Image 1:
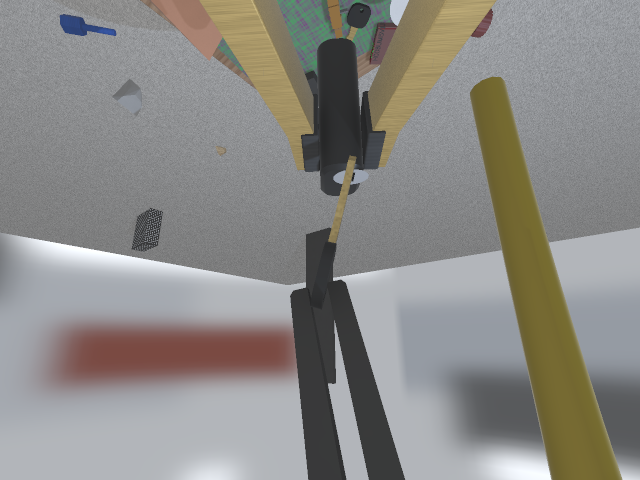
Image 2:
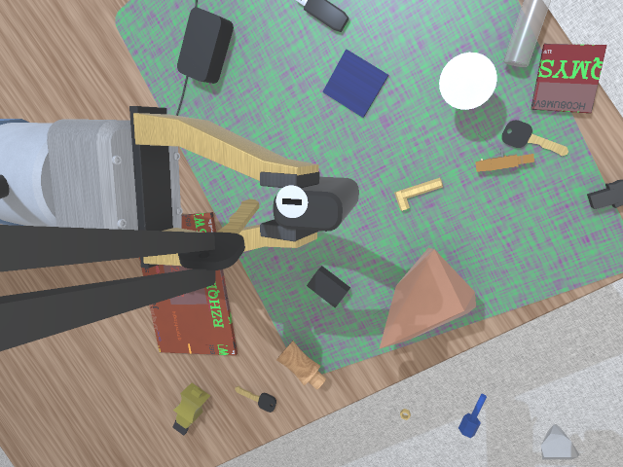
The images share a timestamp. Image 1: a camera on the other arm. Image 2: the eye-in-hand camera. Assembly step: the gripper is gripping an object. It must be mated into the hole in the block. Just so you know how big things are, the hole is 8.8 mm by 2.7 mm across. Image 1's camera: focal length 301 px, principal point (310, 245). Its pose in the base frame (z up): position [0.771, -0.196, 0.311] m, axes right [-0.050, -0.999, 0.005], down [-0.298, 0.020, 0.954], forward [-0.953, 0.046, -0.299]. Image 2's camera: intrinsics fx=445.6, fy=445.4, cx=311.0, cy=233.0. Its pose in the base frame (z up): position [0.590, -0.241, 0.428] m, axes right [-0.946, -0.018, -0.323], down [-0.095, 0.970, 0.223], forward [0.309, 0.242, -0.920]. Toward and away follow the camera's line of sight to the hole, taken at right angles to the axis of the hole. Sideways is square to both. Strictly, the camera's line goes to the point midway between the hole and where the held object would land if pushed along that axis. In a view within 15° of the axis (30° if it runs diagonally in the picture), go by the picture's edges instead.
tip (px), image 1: (352, 157)
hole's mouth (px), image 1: (350, 177)
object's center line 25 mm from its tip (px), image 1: (336, 224)
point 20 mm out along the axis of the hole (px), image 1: (353, 224)
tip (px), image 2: (252, 201)
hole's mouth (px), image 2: (291, 201)
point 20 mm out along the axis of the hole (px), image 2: (278, 209)
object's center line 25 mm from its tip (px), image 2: (231, 227)
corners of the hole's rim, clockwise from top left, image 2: (282, 198), (301, 199), (301, 205), (282, 204)
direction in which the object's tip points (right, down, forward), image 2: [0.23, -0.47, 0.85]
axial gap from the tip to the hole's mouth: 0.8 mm
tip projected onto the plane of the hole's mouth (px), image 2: (253, 201)
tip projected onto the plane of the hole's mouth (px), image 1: (352, 155)

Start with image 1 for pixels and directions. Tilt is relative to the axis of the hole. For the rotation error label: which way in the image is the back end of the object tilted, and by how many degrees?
Left, 15°

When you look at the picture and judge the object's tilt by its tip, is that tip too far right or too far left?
The tip is too far right.

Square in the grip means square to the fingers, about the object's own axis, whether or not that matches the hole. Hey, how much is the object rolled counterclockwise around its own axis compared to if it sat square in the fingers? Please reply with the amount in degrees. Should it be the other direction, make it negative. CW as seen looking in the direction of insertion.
-4

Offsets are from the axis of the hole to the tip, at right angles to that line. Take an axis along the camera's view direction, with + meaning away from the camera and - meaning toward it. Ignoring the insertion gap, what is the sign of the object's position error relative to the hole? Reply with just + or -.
-

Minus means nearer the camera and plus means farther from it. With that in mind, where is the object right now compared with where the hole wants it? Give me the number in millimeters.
-18.0 mm

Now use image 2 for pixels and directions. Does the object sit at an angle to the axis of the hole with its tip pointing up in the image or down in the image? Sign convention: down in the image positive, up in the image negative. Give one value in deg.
-13

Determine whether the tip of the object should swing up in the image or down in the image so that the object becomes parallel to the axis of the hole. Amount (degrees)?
13 degrees down

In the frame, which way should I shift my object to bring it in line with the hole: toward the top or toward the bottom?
bottom

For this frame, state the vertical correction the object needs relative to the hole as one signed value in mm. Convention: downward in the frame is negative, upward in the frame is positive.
-7.8 mm
